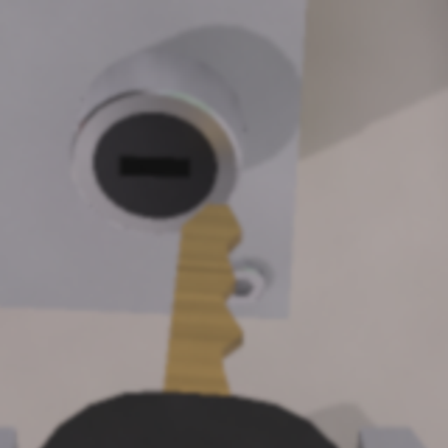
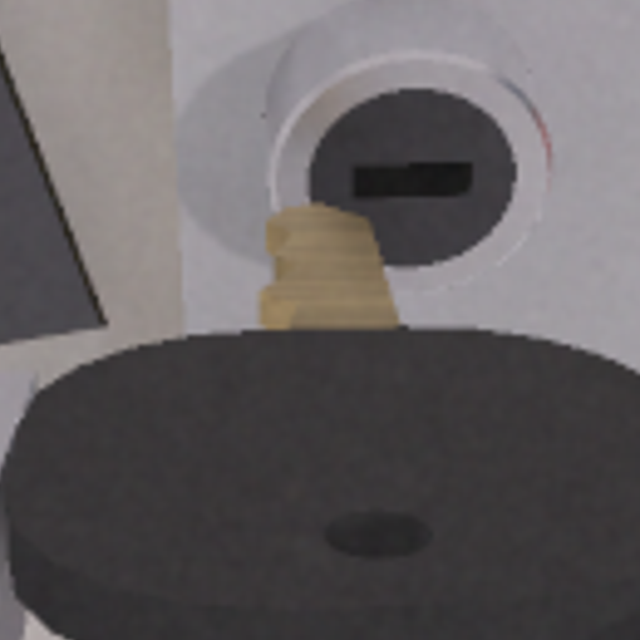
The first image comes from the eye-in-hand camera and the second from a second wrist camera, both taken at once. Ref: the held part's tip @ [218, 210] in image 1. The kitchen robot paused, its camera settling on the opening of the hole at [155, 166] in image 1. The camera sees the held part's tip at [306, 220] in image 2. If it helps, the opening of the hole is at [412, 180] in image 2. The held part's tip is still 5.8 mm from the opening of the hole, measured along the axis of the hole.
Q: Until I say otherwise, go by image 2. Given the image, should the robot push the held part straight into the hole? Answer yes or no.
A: No. Swing the held part's back end 3° to the left and 15° away from the viewer, pivoting on its leading end. Move the held part 6.5 mm to the right and 1.8 mm away from the viewer. Then slide it straight in.
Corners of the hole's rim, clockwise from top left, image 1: [119, 155], [191, 157], [190, 178], [119, 175]
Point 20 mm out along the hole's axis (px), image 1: [135, 285]
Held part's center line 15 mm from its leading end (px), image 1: [206, 336]
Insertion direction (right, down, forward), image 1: [0.07, -0.56, 0.82]
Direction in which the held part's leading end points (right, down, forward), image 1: [0.08, -0.76, 0.64]
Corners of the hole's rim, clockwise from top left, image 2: [352, 165], [472, 161], [470, 194], [352, 198]
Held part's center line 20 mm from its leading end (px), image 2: [330, 341]
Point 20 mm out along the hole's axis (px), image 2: [447, 380]
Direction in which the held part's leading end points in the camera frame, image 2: [-0.08, -0.24, 0.97]
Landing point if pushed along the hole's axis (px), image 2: [301, 168]
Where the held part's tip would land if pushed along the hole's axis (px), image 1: [221, 178]
